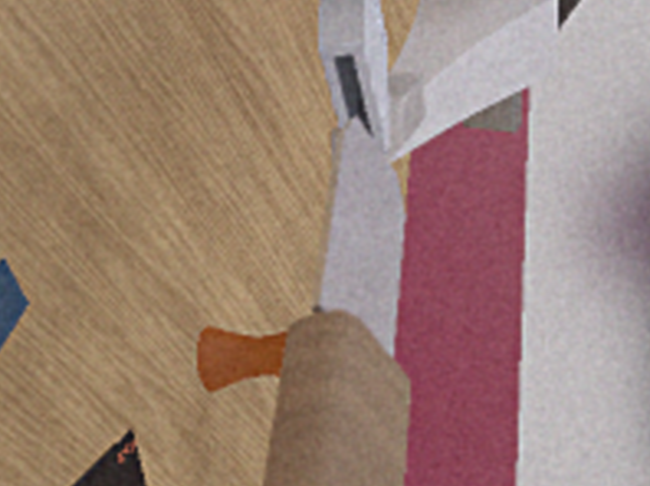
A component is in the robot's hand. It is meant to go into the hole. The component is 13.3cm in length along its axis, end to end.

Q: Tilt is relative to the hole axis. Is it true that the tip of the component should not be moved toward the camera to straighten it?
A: No
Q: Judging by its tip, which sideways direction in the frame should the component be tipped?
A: Left
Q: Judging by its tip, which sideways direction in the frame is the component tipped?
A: Right
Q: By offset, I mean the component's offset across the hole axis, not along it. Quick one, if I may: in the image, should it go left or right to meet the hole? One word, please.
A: left
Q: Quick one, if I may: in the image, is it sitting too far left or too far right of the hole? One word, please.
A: right
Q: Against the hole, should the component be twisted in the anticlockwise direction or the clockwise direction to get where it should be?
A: clockwise
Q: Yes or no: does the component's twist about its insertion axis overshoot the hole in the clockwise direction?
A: No
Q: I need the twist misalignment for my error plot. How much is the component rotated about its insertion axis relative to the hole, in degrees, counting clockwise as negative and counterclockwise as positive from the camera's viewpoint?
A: 19°
